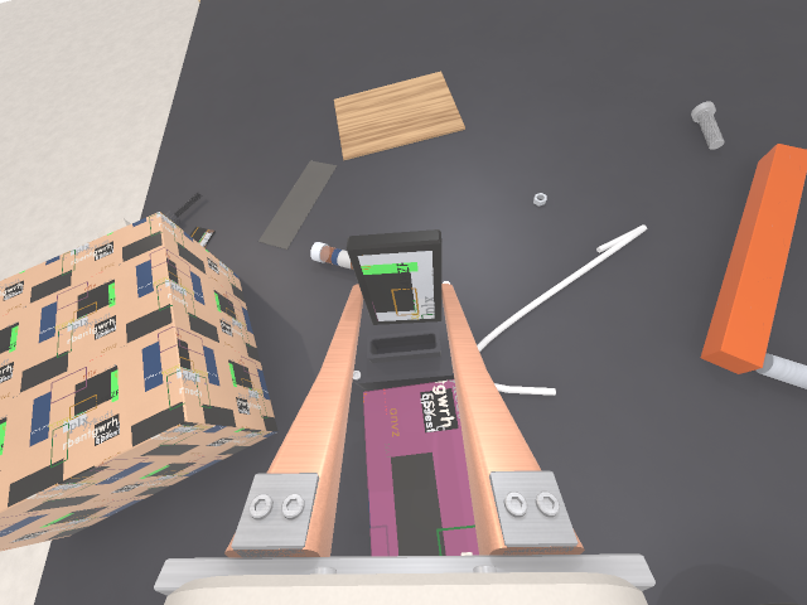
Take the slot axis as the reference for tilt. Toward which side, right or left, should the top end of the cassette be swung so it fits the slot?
left
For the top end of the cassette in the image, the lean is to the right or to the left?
right
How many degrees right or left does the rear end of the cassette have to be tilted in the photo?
5° left.
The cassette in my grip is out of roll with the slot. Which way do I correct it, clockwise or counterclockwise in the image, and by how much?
Counterclockwise, by 2°.
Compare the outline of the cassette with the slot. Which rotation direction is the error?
Clockwise
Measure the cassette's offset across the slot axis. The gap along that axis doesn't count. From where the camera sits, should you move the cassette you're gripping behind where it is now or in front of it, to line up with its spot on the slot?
In front
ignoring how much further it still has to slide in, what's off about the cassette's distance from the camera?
it's too far
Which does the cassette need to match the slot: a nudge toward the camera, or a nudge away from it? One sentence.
It needs a nudge toward the camera.
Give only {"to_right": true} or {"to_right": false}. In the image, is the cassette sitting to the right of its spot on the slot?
{"to_right": true}
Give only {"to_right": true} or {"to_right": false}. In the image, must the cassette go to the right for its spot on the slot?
{"to_right": false}
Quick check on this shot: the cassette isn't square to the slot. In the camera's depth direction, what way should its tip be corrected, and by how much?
Away from the camera, 9°
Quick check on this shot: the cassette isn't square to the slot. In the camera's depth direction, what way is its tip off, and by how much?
Toward the camera, 9°
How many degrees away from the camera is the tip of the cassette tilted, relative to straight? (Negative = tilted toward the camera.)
-9°
